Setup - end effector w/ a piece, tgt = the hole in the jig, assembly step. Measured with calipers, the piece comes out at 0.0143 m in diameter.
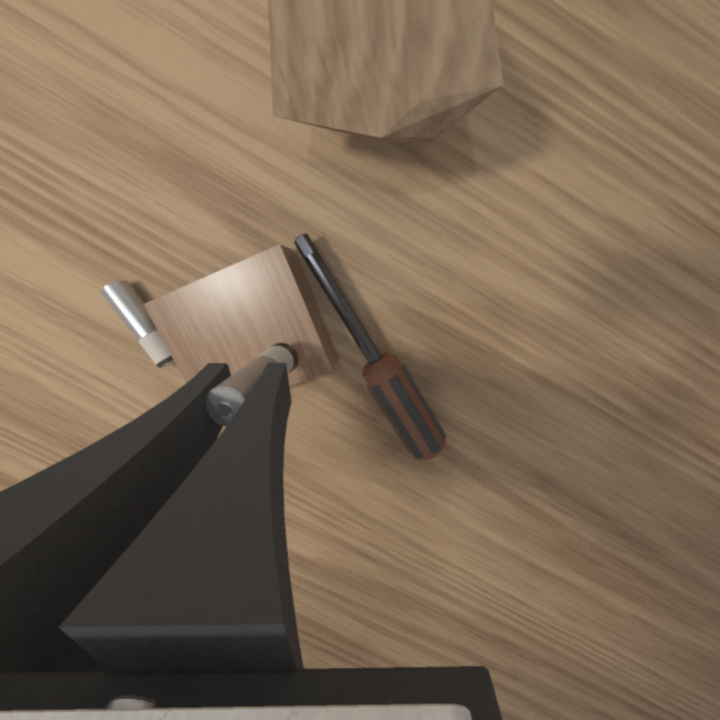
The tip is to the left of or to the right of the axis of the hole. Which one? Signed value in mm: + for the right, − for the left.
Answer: 3
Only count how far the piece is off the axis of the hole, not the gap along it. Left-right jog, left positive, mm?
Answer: 3 mm
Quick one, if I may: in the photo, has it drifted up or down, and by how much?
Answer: Up, 3 mm
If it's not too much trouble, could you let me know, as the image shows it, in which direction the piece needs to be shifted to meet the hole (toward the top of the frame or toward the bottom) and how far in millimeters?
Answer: Toward the bottom of the frame, 3 mm
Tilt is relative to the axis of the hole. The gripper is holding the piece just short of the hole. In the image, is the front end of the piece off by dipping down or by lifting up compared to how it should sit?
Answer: up
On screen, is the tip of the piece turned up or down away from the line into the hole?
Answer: up
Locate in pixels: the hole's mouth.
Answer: [282, 358]
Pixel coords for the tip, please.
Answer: [280, 358]
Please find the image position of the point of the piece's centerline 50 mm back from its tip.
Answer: [226, 408]
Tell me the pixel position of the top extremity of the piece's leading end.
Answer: [279, 344]
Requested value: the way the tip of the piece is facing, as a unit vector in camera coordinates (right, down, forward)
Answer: [0.09, -0.32, 0.94]
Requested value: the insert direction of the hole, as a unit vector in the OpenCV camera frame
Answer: [0.06, -0.25, 0.97]
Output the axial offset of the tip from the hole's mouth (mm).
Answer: 11 mm
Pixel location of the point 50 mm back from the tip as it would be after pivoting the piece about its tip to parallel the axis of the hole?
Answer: [228, 398]
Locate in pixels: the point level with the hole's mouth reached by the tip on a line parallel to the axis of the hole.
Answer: [287, 353]
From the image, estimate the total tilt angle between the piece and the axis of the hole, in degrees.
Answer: 4°
